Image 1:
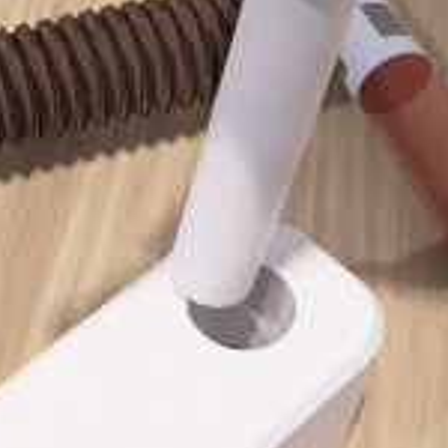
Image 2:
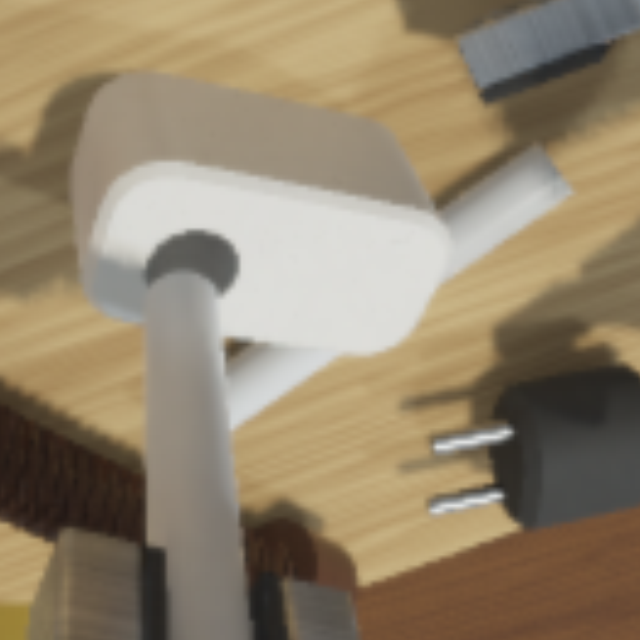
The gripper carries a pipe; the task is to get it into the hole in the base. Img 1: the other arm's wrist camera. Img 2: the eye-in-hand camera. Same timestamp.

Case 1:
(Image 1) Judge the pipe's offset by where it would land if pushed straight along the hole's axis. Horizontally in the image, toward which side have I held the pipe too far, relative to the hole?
The left.

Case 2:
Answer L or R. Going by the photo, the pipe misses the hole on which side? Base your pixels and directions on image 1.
L

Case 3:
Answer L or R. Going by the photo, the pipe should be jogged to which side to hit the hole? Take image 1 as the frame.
R

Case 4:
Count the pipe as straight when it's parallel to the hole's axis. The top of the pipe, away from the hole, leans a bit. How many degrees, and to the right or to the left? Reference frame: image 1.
6° to the right

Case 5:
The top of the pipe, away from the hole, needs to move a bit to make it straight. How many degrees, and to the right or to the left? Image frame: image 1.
6° to the left

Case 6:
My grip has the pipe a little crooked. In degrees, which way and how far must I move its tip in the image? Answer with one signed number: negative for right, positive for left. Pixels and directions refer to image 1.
-6°

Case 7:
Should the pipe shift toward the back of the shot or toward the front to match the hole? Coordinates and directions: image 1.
Toward the front

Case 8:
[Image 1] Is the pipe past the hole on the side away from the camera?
Yes

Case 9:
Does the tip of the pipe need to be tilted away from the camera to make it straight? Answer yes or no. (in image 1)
yes

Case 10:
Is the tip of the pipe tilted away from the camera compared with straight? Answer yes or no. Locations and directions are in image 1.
no

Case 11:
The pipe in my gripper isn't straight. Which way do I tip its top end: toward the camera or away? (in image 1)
Toward the camera.
